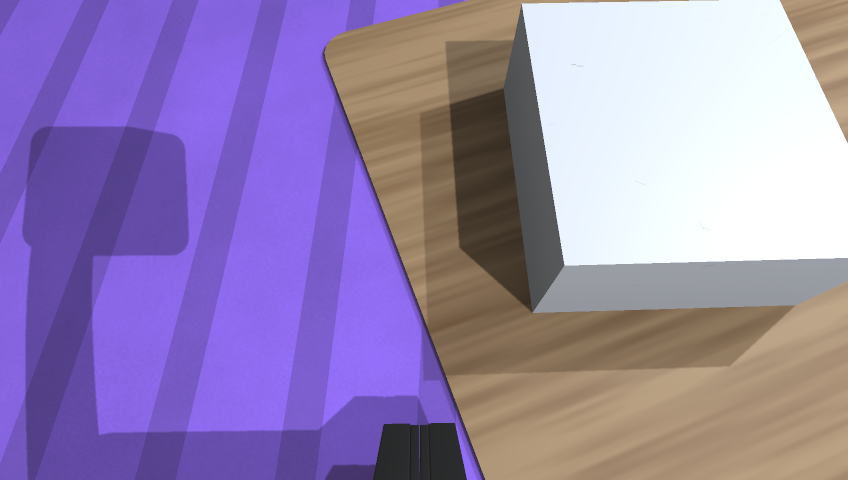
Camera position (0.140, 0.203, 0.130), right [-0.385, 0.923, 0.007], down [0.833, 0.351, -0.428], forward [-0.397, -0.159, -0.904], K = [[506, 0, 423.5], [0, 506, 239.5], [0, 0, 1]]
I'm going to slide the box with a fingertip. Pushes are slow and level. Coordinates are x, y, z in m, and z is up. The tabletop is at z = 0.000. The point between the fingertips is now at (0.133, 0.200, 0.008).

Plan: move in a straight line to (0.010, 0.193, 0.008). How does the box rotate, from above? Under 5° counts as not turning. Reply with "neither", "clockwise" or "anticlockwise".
clockwise
